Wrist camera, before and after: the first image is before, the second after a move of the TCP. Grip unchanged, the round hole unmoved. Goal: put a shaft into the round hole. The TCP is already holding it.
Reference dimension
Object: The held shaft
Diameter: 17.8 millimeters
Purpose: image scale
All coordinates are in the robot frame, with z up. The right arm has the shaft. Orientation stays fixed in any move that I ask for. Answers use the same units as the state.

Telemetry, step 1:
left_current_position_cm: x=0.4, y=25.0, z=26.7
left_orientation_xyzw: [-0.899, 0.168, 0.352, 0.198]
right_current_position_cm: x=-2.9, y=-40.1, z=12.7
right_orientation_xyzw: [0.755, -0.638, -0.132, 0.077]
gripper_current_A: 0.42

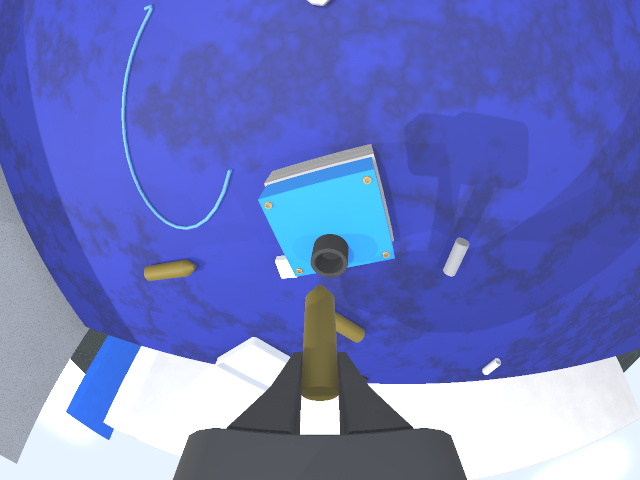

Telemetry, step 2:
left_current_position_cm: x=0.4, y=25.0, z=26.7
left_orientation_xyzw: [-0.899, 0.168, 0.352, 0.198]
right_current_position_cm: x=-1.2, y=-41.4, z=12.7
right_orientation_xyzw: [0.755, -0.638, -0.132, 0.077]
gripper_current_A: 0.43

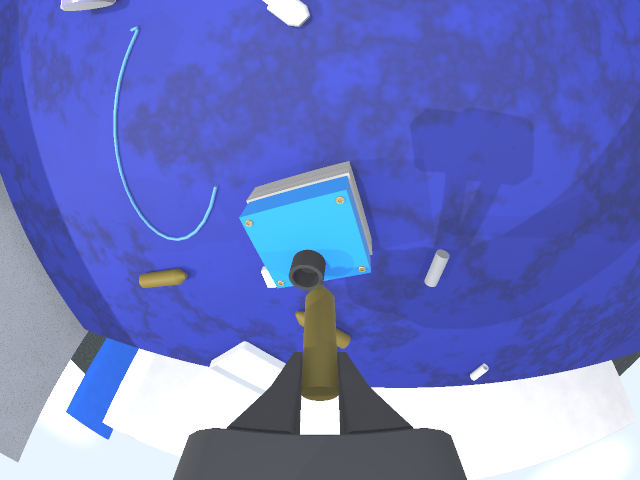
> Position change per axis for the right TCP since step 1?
x=1.7, y=-1.3, z=0.0
